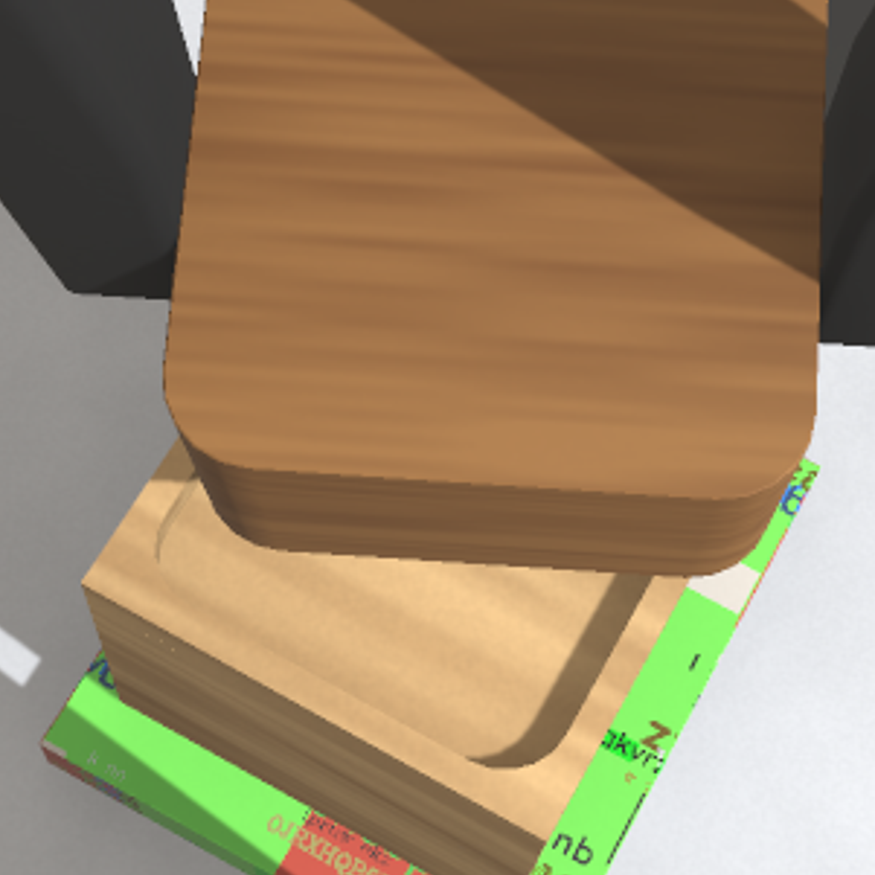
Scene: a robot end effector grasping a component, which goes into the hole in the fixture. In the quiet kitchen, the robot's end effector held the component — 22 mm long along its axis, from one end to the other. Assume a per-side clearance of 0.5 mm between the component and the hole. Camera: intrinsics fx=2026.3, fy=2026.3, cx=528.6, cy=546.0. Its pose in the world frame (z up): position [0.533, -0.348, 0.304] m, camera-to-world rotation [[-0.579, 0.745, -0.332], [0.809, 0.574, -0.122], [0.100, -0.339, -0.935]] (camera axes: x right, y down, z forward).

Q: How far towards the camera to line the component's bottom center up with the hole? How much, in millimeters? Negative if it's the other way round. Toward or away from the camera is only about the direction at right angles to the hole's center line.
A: -0.2

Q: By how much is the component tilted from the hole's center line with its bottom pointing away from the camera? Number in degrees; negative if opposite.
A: 5.6

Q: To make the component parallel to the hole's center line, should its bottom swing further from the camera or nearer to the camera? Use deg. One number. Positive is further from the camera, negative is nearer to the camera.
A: -5.6

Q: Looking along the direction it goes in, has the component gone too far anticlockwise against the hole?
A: Yes

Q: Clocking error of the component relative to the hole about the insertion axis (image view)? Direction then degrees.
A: CCW 25.0 deg

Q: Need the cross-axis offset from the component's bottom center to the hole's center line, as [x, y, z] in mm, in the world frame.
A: [0.8, -2.0, 0.0]

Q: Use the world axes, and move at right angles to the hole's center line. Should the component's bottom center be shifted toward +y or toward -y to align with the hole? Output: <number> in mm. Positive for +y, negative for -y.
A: -2.0

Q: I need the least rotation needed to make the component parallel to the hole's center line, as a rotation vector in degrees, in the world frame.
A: [-1, -7, 0]

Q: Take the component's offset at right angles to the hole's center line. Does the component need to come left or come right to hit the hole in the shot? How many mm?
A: Left, 2.2 mm

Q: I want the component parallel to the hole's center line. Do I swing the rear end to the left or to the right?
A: Right

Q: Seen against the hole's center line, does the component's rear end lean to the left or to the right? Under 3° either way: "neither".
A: Left

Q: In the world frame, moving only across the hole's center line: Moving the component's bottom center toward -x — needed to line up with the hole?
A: No

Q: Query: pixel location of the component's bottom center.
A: [502, 297]

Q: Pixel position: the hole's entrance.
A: [441, 495]

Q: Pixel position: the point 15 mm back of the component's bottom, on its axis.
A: [504, 218]

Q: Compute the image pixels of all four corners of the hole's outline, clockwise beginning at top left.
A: [359, 221], [738, 423], [532, 795], [127, 571]

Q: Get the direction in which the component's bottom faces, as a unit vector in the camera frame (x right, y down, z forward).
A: [-0.02, 0.26, 0.97]

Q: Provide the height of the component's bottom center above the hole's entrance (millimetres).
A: 44.6

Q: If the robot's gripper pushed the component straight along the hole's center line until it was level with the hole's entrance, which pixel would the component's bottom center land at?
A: [463, 500]
